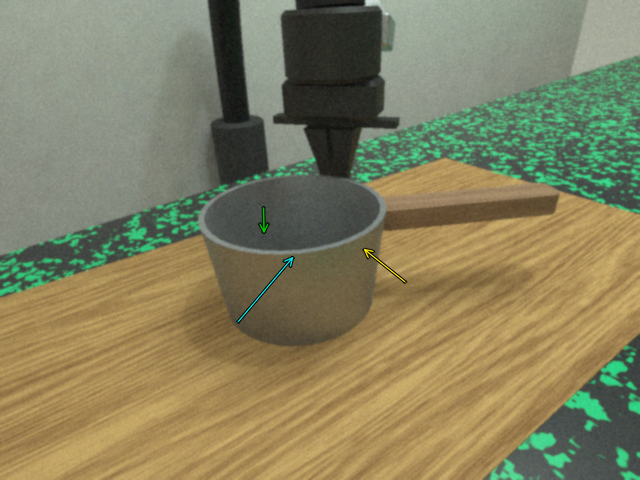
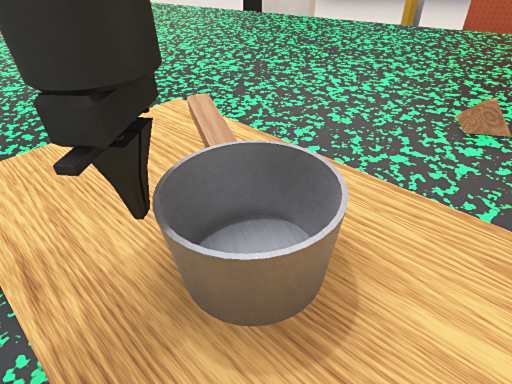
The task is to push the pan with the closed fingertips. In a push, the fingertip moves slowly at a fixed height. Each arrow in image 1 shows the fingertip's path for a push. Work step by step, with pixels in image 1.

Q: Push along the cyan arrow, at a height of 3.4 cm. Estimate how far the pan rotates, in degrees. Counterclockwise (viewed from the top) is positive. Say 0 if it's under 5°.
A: Center of mass: (309, 259)
Path: (238, 321) to (292, 257)
Looking along the push, its line passes 0.7 cm left of the center of mass.
Pushing on the left turns it clockwise.
Answer: -7
